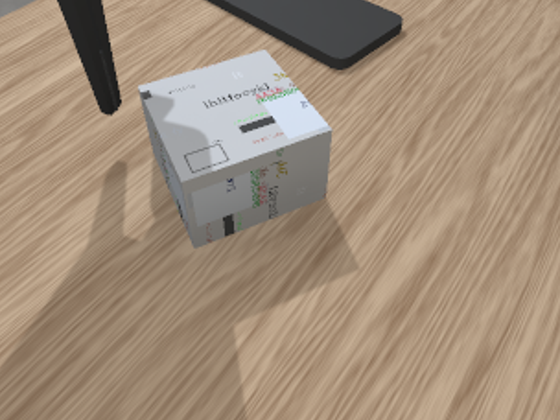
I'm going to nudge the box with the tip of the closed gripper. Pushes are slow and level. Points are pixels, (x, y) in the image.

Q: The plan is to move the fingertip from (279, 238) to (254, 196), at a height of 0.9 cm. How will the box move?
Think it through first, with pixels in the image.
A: In the image, it goes mostly up.
The center of mass is at (232, 142). Projected to the push's height, it's at (233, 161).
The push's line passes through the center of mass.
Pushing up, through the center of mass, slides it with almost no turn.
Answer: It slides along with almost no turn.
